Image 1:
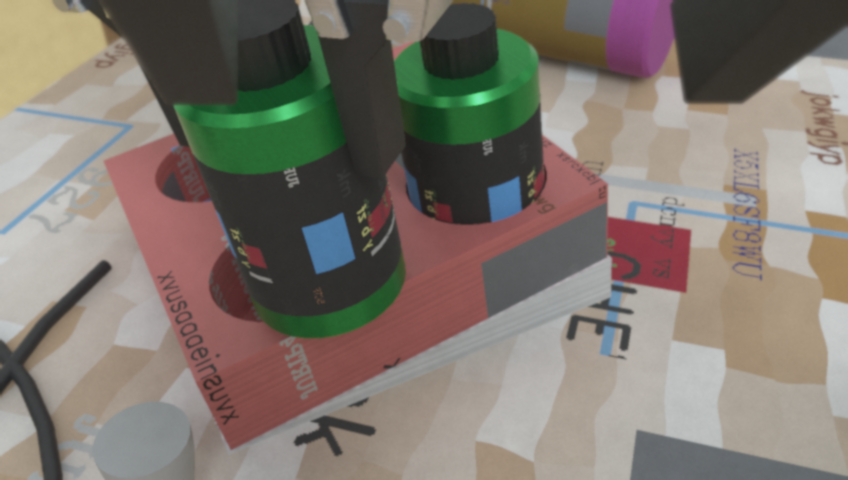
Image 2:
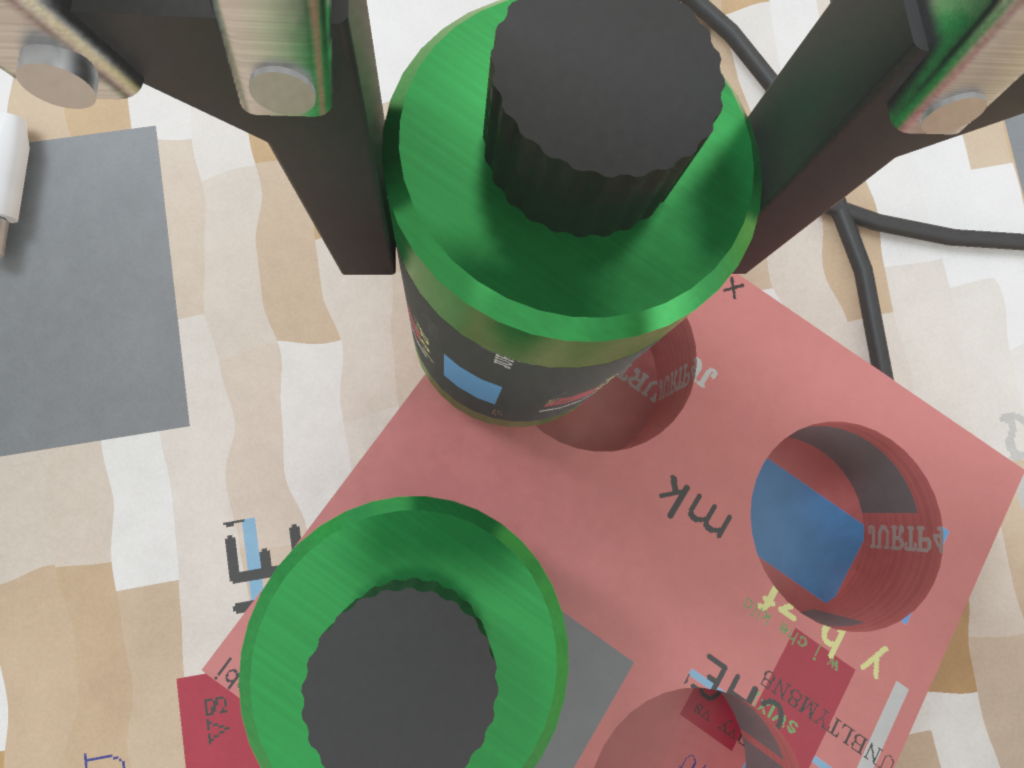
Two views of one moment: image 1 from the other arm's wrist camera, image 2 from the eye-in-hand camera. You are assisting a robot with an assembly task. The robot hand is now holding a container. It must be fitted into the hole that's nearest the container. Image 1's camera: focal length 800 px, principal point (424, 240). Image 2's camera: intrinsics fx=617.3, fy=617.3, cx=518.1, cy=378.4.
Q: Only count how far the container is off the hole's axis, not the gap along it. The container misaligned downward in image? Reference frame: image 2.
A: No
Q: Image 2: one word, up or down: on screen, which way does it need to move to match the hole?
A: down
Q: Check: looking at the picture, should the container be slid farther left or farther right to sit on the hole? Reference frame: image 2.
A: Farther right
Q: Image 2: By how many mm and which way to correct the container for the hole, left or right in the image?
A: 19.3 mm right
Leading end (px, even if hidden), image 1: (330, 285)
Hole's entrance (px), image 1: (283, 265)
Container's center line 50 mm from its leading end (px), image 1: (285, 137)
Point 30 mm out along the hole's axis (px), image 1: (255, 185)
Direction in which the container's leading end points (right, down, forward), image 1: [0.14, 0.75, 0.65]
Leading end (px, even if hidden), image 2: (514, 329)
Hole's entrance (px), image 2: (599, 350)
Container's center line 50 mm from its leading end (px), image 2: (552, 225)
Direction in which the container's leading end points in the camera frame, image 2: [-0.11, 0.21, 0.97]
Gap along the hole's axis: 1.6 mm
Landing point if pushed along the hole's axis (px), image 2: (513, 332)
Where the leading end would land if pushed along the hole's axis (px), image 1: (332, 289)
